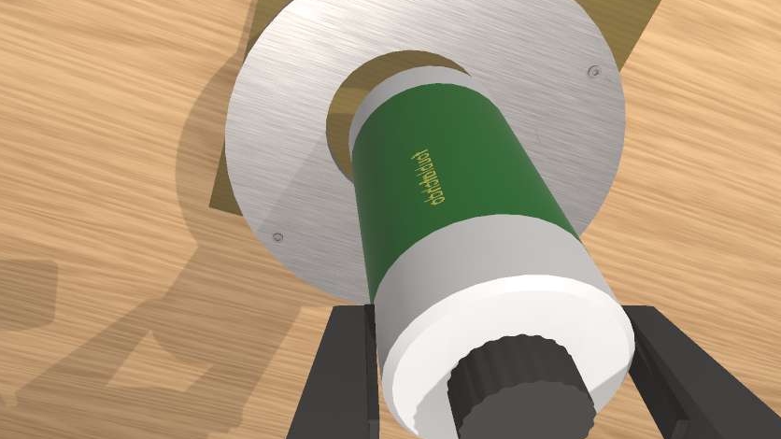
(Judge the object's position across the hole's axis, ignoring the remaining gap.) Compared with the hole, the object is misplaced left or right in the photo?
Right
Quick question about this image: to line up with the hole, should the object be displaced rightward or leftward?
It should be displaced leftward.
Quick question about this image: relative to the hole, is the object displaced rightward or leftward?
It's displaced rightward.
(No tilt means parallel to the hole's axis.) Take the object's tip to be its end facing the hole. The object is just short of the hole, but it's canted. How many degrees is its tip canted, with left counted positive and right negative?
+4°
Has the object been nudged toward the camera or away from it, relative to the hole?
Toward it
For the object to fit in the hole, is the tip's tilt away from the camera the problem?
No
